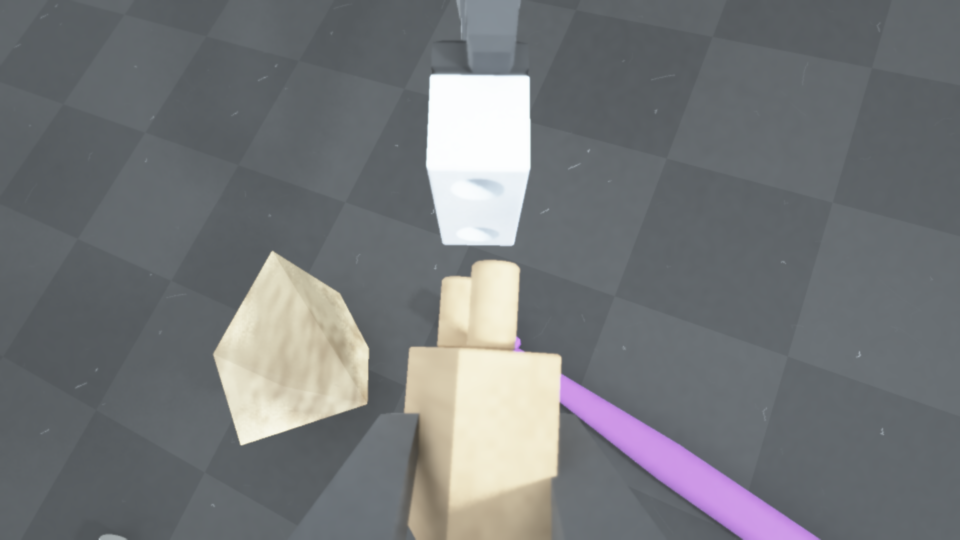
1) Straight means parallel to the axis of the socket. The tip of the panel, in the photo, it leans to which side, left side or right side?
right

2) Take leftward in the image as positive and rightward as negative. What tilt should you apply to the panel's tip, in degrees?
3°

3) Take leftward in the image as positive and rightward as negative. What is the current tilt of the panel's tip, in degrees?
-3°

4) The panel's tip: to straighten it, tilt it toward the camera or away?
Away, by 6°.

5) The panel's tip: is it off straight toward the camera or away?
Toward, by 6°.

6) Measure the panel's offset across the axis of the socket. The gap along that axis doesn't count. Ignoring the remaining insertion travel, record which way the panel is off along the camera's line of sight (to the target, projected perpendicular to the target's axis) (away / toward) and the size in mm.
Away, 8 mm

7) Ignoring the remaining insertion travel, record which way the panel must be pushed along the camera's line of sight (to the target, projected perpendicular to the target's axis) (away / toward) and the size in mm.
Toward, 8 mm

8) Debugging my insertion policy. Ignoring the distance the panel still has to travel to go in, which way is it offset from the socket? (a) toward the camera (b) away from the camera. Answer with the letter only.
b
